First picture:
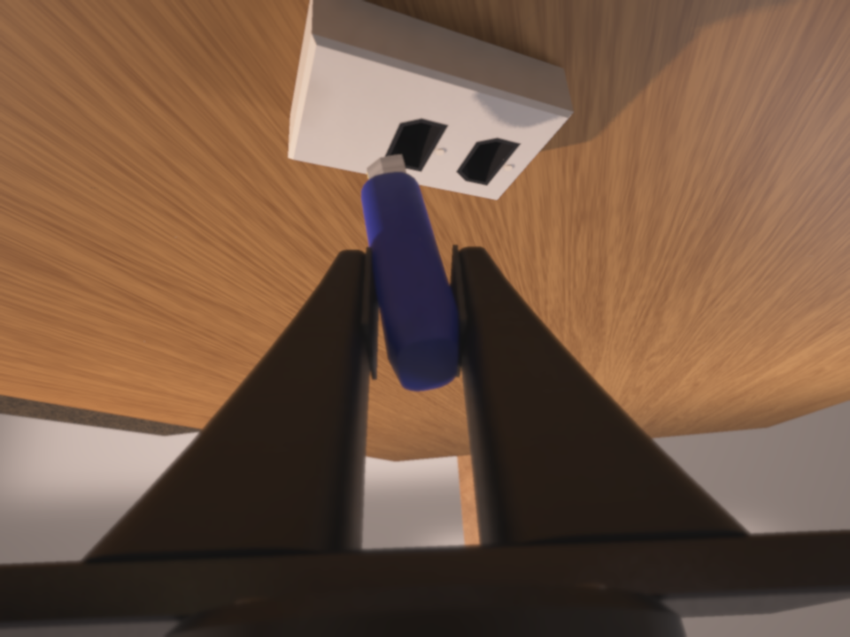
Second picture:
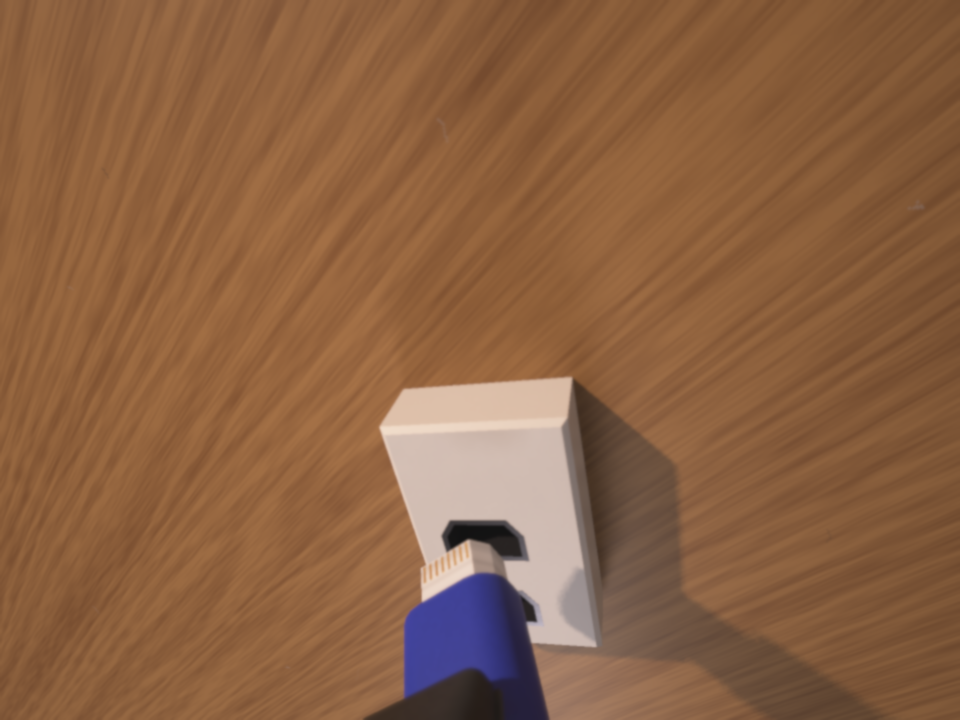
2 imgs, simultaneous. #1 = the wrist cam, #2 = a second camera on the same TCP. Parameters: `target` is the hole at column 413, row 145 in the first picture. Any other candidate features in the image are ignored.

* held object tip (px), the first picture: (386, 184)
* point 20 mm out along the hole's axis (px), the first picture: (418, 214)
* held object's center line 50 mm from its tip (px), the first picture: (426, 360)
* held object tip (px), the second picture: (457, 566)
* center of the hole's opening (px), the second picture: (482, 540)
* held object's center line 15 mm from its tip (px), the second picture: (466, 642)
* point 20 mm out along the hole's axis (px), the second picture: (459, 629)
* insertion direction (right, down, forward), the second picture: [0.21, -0.47, 0.86]
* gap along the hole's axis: 13.0 mm
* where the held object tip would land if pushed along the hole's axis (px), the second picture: (473, 513)
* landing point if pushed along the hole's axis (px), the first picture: (384, 139)
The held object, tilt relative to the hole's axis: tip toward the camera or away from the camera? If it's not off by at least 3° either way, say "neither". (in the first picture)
away
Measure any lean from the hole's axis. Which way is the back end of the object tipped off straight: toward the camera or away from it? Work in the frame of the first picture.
The back end is tipped toward the camera.
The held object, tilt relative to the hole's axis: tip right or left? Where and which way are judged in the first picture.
left
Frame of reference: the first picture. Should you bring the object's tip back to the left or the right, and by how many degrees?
The right, 7°
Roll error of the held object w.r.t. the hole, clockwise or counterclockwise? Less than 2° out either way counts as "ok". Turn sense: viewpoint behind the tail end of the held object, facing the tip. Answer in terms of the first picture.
counterclockwise
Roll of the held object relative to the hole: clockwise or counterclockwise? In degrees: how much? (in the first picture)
counterclockwise, 21°
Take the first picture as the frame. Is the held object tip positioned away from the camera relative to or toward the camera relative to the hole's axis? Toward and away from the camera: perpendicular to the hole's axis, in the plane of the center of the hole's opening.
toward
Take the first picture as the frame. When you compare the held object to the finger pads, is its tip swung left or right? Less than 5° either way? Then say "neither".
left
